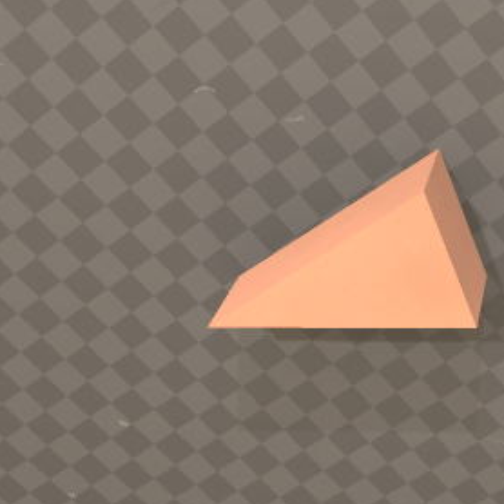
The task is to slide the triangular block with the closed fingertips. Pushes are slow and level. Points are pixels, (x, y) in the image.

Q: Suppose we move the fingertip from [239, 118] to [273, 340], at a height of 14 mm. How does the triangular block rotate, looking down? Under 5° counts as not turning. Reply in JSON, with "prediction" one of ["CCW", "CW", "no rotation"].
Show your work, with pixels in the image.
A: In the image, it goes mostly down.
The center of mass is at [377, 258].
The push's line passes left of the center of mass.
Pushing down, left of the center of mass, turns it counterclockwise.
Answer: {"prediction": "CCW"}
